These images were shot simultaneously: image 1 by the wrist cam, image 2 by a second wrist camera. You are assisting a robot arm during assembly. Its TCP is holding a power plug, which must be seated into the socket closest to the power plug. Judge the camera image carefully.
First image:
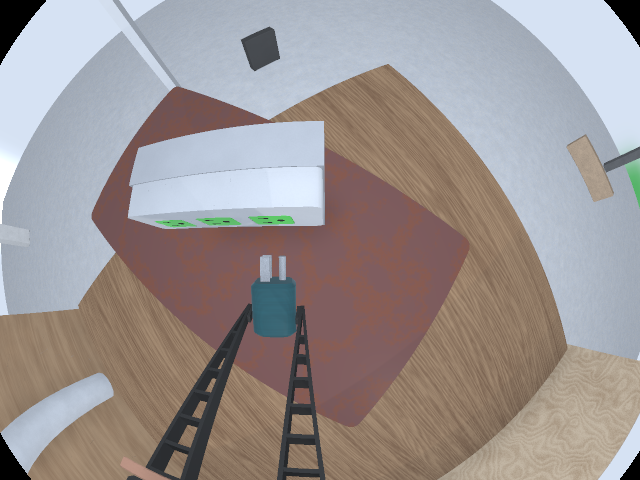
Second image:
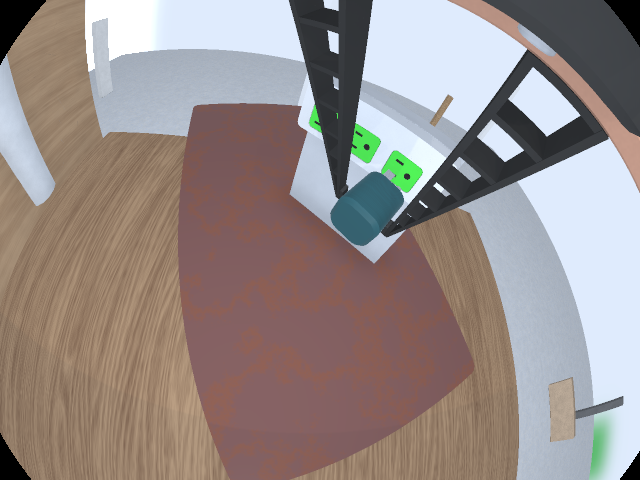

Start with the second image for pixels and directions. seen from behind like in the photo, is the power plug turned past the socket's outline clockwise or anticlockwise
clockwise

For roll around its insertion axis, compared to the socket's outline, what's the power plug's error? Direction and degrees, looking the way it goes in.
Clockwise 7°

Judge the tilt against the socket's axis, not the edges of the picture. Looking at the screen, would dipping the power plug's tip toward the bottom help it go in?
Yes

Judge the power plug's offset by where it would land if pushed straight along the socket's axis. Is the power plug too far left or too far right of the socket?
right

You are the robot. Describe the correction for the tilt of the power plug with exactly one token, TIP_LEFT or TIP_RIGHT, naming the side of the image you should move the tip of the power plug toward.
TIP_LEFT

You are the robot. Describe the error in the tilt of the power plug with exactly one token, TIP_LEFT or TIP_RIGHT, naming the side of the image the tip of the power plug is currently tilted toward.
TIP_RIGHT

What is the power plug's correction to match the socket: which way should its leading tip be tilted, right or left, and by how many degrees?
Left, 4 degrees
